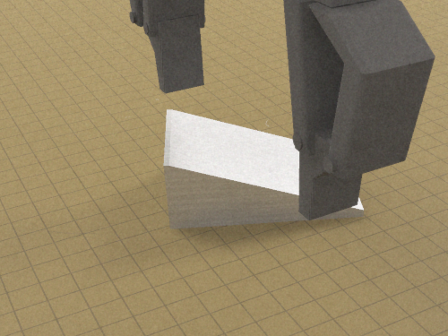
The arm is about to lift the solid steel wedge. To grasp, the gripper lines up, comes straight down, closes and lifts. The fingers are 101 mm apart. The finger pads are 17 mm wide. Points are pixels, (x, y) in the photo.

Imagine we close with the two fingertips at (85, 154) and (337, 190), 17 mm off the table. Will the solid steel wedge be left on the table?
Yes.
